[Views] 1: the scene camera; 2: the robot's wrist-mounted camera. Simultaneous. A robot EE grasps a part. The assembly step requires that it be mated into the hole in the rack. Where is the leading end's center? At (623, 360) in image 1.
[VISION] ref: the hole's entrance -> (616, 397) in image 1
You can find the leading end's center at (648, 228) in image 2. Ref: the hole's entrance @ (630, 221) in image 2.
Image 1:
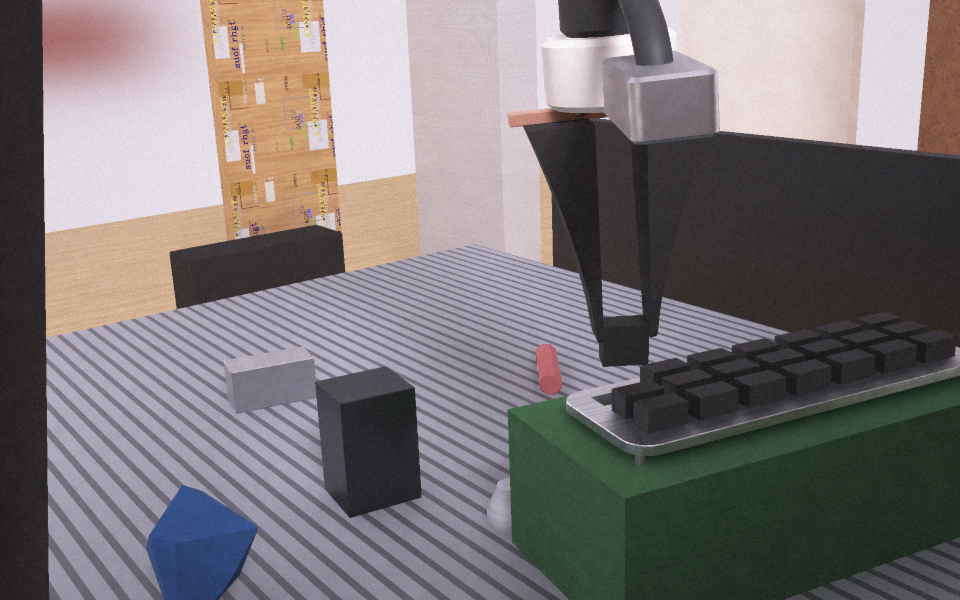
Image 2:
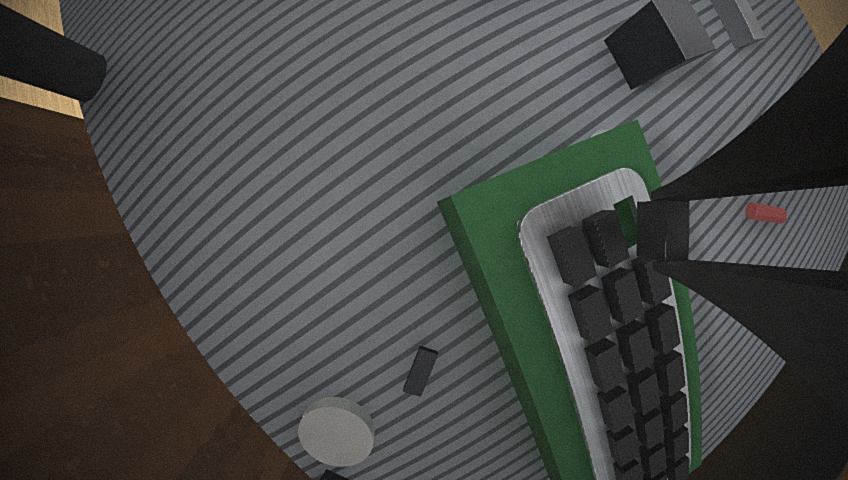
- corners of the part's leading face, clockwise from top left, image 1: (598, 356), (643, 354), (648, 364), (602, 367)
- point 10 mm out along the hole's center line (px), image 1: (616, 379)
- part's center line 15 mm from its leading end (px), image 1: (623, 333)
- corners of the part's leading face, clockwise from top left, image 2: (636, 201), (658, 202), (658, 254), (636, 255)
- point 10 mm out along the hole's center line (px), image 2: (641, 222)
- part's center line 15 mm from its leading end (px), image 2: (667, 230)
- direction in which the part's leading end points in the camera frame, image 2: [0.03, -0.07, 1.00]
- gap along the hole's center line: 22.2 mm
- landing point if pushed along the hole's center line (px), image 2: (621, 226)
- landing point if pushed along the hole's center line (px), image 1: (623, 400)

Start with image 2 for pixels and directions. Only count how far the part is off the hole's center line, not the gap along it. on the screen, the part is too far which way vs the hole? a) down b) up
a

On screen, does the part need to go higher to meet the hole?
Yes

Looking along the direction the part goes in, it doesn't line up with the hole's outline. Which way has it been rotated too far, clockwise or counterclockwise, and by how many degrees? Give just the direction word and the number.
clockwise 22

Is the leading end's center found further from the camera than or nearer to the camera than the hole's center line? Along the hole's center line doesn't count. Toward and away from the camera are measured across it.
nearer

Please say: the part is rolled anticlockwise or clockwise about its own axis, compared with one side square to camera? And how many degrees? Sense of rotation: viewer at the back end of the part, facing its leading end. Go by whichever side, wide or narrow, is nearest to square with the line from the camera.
anticlockwise, 4 degrees
